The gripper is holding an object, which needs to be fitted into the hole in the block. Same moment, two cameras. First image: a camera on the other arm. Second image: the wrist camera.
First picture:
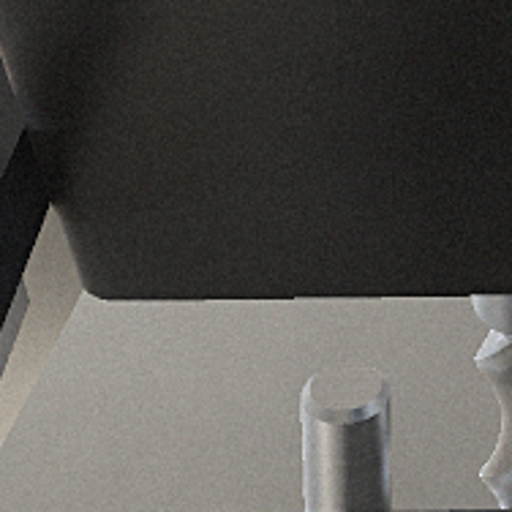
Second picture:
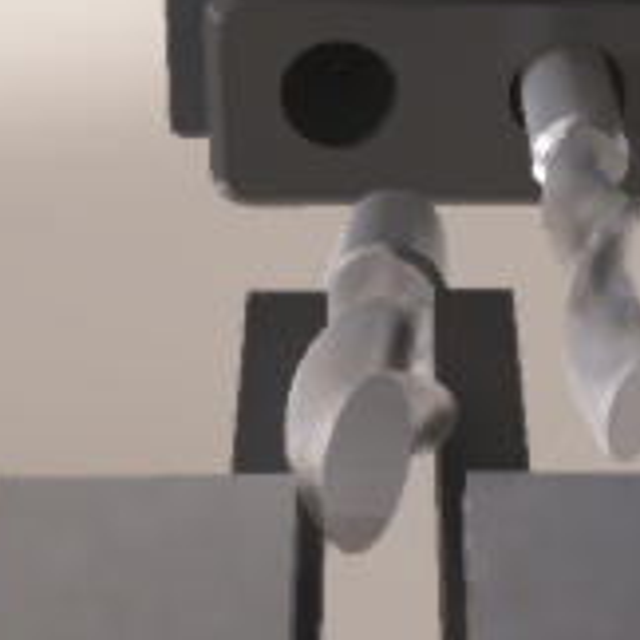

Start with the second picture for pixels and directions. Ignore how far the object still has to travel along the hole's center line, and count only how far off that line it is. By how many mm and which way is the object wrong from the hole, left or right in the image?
5 mm right
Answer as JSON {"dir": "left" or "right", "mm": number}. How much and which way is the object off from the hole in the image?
{"dir": "right", "mm": 5}
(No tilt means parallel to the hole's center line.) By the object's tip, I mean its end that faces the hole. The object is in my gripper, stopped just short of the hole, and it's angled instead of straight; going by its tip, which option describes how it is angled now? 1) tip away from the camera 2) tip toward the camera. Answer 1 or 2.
1
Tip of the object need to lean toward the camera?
Yes
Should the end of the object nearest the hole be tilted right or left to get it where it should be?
left
